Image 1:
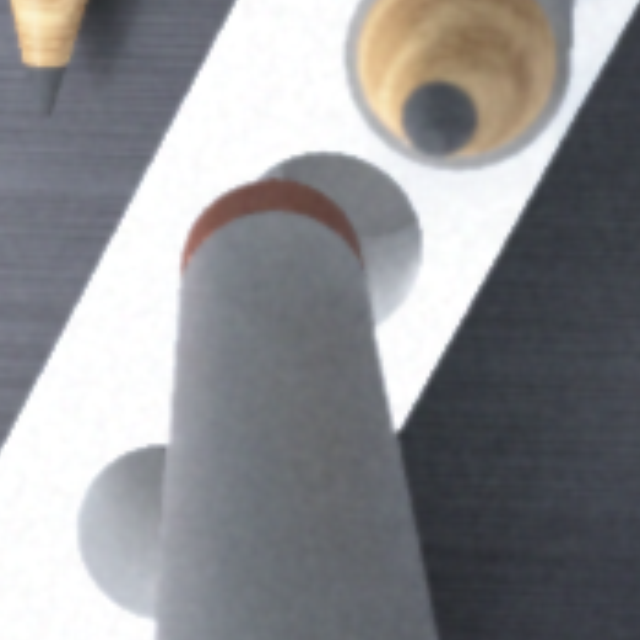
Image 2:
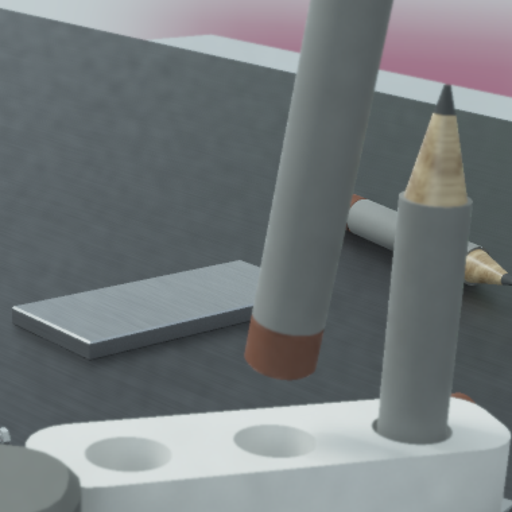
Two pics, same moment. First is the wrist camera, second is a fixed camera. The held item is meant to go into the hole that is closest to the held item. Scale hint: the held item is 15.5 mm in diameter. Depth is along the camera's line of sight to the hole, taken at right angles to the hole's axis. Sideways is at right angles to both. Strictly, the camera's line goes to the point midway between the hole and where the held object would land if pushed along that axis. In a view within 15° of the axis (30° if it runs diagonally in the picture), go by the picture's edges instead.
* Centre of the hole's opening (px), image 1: [326, 246]
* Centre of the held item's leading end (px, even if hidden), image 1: [270, 263]
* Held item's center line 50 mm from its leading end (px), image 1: [285, 499]
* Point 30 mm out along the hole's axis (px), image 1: [281, 353]
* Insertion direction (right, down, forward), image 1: [0.05, -0.17, 0.98]
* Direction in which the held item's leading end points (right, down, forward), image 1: [-0.11, -0.18, 0.98]
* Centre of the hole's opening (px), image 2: [275, 440]
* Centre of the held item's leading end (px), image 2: [279, 364]
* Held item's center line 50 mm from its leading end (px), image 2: [323, 141]
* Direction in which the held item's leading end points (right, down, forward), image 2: [-0.18, 0.87, 0.47]
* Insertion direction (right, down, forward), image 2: [-0.07, 0.93, 0.37]
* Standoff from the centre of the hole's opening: 15.8 mm
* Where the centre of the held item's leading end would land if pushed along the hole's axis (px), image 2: [275, 433]
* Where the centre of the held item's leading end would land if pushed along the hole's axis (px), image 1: [295, 213]

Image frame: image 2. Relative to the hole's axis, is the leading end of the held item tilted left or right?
Left

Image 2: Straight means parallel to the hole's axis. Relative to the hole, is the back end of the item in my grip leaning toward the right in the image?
Yes

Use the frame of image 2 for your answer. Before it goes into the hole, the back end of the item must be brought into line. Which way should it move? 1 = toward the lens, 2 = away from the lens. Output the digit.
2

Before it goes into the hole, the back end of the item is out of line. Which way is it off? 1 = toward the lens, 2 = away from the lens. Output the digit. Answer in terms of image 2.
1

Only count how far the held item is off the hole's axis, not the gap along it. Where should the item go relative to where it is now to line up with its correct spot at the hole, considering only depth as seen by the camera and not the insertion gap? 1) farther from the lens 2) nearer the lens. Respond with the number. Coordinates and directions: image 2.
2

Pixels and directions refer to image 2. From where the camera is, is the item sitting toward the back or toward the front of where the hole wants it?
back
